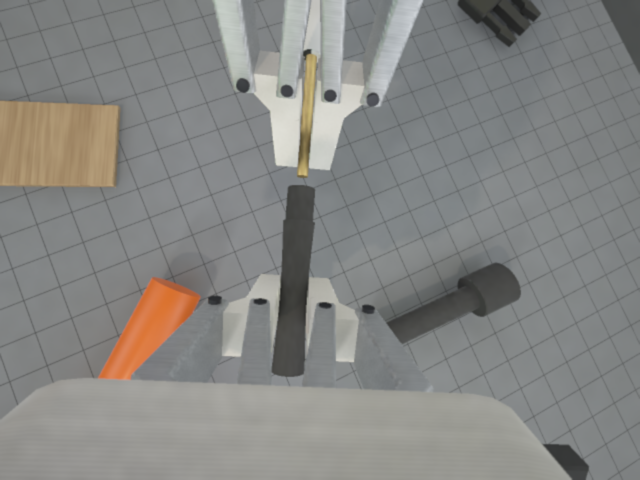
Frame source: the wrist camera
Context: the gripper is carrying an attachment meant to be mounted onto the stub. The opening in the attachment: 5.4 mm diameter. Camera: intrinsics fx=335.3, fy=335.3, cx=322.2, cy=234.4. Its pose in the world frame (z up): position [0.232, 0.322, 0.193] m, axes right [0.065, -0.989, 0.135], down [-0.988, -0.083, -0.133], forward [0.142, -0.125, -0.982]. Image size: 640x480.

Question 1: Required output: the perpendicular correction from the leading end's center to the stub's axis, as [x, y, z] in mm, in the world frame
[-0.1, 0.2, 2.1]

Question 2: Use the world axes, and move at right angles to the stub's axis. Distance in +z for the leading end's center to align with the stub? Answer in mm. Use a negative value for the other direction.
2

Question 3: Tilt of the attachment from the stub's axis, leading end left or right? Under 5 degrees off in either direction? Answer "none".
none

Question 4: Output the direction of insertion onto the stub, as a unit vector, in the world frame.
[1.00, 0.00, 0.04]

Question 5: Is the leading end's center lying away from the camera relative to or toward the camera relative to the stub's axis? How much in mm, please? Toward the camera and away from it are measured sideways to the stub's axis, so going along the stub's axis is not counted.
Away, 2 mm

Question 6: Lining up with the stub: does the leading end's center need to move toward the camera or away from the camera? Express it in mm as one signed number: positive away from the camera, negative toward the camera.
-2

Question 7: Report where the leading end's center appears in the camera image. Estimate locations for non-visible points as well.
[301, 188]

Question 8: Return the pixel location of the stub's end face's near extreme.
[302, 175]

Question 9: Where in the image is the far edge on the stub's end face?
[302, 178]

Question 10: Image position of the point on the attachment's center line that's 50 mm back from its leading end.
[293, 299]

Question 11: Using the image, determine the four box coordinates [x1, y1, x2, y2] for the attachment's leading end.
[287, 184, 315, 191]

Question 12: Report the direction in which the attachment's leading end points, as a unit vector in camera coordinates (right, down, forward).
[0.07, -0.99, 0.10]

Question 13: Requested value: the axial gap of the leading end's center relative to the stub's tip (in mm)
5 mm

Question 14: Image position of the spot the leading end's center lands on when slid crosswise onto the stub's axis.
[301, 187]

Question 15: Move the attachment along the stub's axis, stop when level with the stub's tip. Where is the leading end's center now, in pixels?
[302, 177]

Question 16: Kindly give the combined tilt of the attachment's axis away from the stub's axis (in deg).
0 degrees
